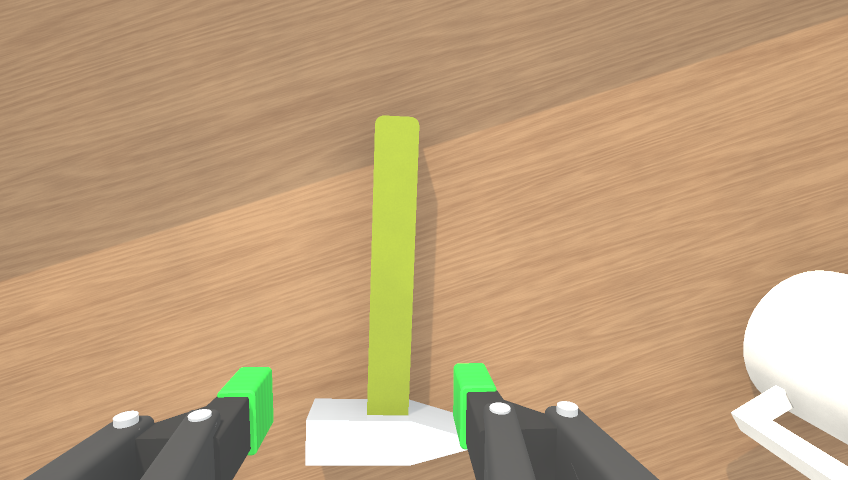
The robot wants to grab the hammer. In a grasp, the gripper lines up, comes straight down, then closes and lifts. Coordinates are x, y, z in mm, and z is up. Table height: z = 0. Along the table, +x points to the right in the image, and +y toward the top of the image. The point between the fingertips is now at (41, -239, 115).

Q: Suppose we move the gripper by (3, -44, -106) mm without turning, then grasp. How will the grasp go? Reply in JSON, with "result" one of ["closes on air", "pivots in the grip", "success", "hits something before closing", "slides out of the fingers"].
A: {"result": "success"}
